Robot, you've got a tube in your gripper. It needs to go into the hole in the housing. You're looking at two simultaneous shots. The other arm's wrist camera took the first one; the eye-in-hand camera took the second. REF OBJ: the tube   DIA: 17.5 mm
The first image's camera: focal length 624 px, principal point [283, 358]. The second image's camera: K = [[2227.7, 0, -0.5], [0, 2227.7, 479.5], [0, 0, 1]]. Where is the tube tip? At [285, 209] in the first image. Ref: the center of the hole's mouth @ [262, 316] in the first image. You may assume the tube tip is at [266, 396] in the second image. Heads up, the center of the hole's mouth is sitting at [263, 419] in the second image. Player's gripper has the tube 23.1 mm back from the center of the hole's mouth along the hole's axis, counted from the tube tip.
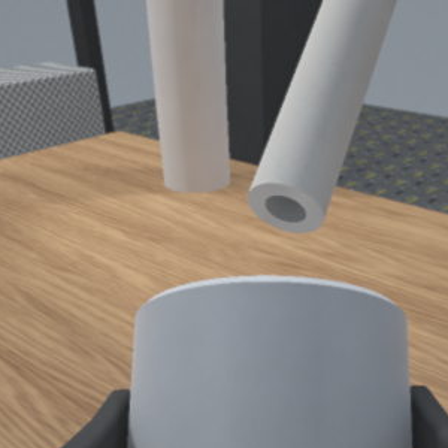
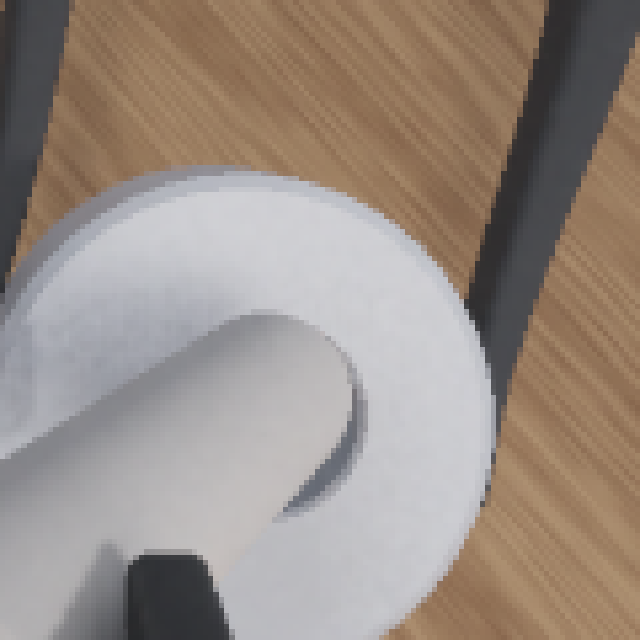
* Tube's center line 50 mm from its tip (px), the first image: [345, 43]
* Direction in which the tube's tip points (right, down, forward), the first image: [-0.29, 0.89, -0.34]
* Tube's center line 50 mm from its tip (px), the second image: [156, 490]
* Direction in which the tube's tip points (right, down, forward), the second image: [0.29, -0.19, 0.94]
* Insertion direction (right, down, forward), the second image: [-0.02, -0.17, 0.99]
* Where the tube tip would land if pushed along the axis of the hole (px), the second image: [236, 369]
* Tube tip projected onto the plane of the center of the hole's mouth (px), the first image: [284, 310]
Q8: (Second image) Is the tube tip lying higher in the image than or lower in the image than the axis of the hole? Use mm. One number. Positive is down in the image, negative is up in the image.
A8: -6
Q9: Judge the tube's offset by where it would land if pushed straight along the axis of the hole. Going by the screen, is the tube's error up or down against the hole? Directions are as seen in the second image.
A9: The error is up on the screen.
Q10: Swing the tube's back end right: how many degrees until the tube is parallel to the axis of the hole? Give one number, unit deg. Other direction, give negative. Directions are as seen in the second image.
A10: 18
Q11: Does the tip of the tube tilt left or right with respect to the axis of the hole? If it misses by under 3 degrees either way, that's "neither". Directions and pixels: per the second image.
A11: Right
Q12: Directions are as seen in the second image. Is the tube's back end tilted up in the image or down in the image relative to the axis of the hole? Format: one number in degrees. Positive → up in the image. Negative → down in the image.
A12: -1
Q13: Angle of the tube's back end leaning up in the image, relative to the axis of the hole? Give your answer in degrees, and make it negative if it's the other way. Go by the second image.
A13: -1
